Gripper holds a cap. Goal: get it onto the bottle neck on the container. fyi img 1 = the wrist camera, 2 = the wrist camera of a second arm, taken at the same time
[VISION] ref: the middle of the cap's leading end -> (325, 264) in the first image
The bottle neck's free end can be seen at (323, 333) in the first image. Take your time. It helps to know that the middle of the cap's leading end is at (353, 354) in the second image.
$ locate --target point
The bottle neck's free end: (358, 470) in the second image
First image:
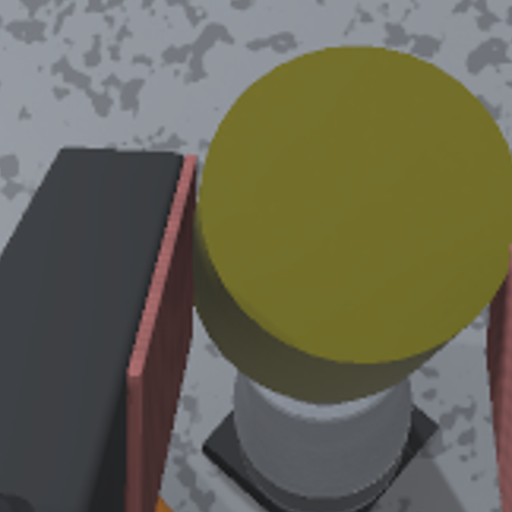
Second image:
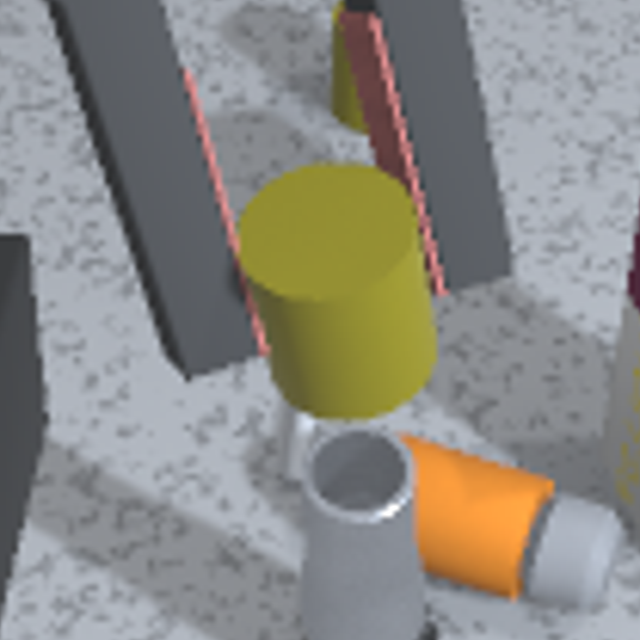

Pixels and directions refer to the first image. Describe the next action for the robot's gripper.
Tilt the cap's back end 5° to the left and 4° toward the top of the picture, pivoting on its leading end. Then slide it straight on.
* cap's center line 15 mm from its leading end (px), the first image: (346, 228)
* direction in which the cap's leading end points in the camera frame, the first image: [-0.10, 0.28, 0.96]
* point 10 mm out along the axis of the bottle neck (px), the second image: (357, 430)
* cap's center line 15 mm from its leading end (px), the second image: (337, 281)
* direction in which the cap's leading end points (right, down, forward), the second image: [0.14, 0.63, 0.77]
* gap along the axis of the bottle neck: 27.2 mm
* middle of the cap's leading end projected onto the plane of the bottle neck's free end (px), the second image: (357, 469)
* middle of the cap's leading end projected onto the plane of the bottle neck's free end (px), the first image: (324, 335)

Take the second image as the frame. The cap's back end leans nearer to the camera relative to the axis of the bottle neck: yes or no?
no

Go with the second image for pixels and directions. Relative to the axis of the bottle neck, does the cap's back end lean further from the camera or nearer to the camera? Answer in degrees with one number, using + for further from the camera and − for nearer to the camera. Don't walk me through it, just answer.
2
